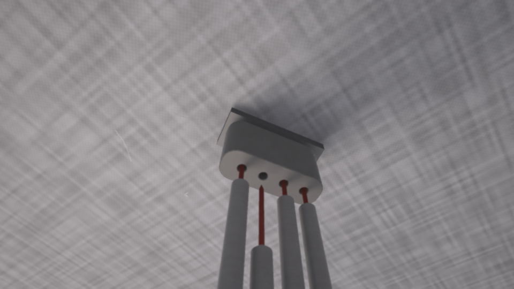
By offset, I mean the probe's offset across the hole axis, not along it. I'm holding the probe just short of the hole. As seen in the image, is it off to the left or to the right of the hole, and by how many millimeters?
To the left, 1 mm
